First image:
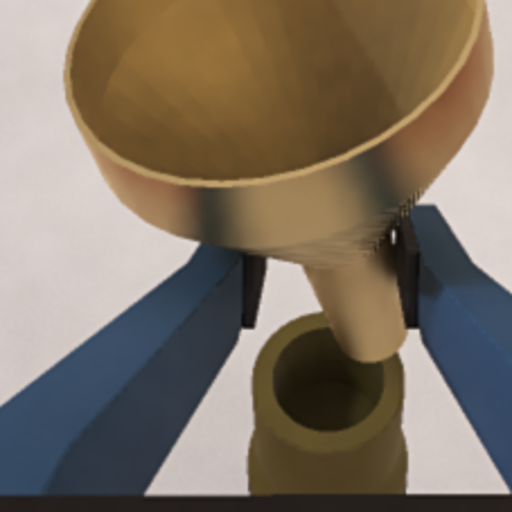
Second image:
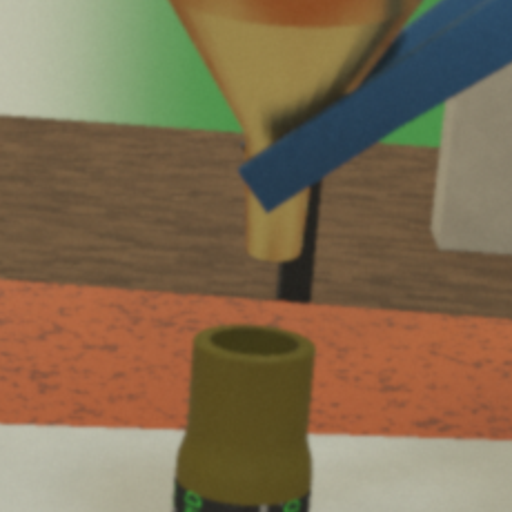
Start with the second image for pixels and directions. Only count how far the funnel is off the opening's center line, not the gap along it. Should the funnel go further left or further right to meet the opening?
left
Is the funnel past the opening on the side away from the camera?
Yes
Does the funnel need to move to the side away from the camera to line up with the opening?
No
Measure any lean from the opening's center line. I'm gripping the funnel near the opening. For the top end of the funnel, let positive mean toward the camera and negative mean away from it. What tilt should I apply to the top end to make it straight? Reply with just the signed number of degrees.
-12
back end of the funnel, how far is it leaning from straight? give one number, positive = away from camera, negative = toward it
-12°
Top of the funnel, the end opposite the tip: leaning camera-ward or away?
Camera-ward
